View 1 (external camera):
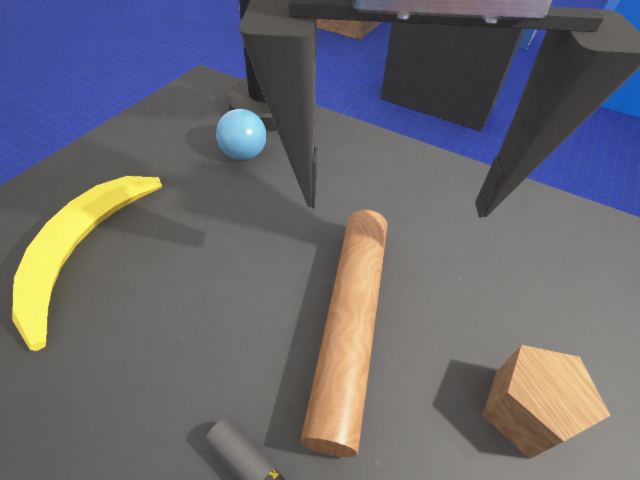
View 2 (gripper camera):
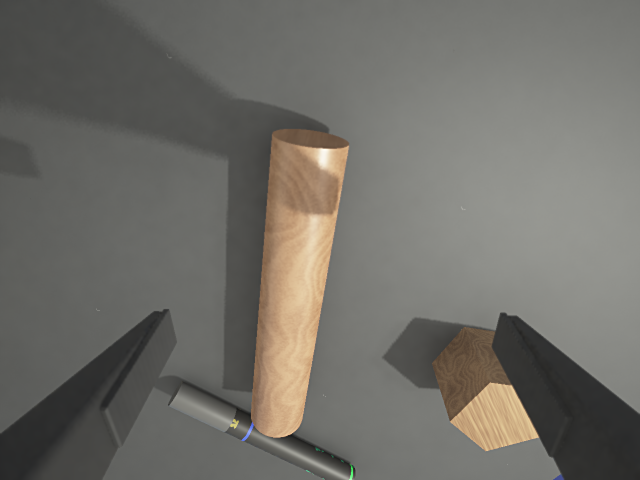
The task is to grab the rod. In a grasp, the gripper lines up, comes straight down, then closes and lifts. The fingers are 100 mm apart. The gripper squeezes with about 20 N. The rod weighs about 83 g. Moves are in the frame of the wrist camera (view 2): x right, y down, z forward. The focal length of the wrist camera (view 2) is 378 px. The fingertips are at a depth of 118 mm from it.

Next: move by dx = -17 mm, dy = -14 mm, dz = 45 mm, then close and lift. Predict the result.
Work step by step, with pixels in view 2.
Open fingertips: [174, 268] and [405, 270]
Their height above the table: 37 mm
Way in: clear.
Between the pads: nothing. They close 4 mm short of it.
Answer: The fingers miss it, and close on air.

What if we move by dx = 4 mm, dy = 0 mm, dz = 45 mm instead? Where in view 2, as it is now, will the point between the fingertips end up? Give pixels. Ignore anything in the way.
[338, 303]

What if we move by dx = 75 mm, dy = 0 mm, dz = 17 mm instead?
[541, 316]
